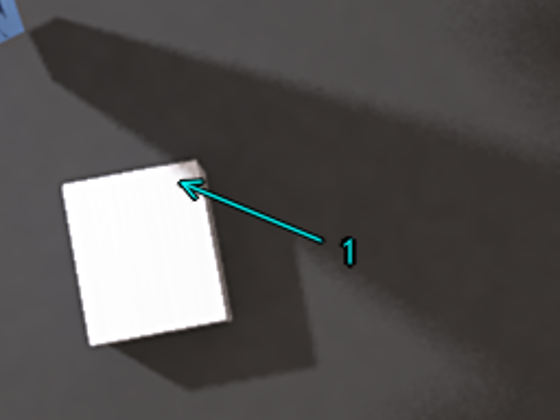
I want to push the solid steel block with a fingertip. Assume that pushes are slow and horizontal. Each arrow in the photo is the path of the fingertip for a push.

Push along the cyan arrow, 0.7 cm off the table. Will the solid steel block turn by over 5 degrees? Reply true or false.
true
